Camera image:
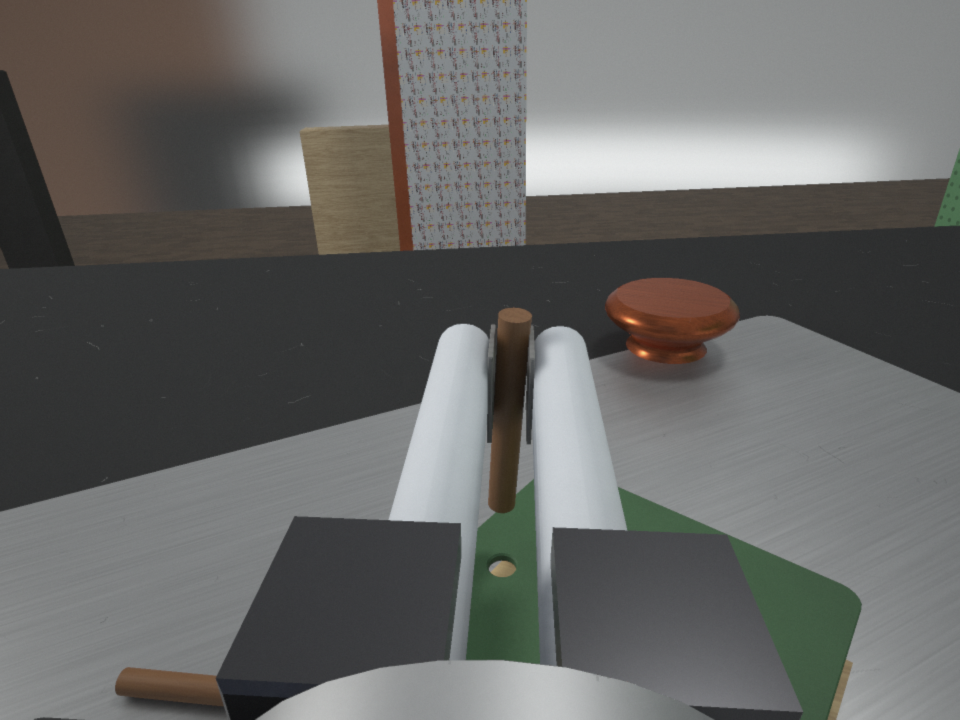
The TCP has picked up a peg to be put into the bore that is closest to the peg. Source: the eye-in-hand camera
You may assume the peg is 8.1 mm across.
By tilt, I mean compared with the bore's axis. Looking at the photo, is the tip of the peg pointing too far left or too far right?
It's pointing too far left.

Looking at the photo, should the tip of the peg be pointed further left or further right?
It should be pointed further right.

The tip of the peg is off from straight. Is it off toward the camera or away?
away

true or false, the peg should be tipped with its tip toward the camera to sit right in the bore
true

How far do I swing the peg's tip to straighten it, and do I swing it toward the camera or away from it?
4°, toward the camera

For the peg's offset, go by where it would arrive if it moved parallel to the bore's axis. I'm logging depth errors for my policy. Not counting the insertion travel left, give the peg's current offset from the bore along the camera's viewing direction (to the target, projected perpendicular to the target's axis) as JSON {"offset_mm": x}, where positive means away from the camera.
{"offset_mm": 7.3}
